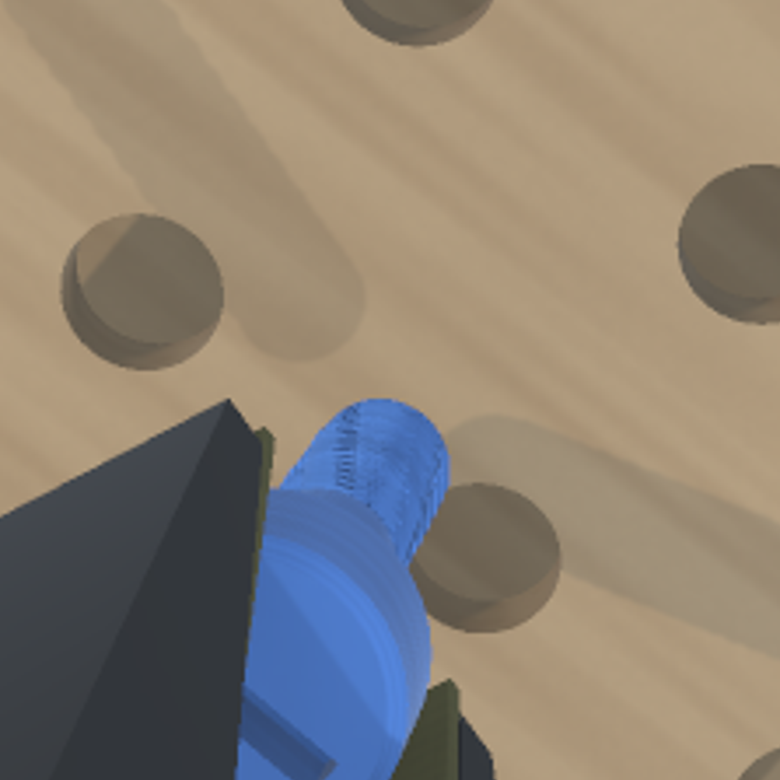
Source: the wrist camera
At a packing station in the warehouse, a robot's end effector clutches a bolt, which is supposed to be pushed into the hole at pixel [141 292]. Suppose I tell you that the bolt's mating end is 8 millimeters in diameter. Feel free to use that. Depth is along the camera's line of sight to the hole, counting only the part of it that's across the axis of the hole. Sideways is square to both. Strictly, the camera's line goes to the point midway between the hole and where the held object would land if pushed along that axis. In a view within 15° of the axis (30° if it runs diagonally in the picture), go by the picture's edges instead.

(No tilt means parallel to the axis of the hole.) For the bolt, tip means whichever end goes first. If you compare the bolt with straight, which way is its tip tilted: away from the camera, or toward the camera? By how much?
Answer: Away from the camera, 4 degrees

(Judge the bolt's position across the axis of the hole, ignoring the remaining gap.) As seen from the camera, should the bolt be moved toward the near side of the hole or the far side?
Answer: near

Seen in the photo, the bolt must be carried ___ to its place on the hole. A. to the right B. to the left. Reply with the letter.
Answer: B

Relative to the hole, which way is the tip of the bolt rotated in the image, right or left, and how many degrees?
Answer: Right, 6 degrees

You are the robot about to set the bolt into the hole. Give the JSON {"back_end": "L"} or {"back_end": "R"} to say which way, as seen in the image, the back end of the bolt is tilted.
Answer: {"back_end": "L"}
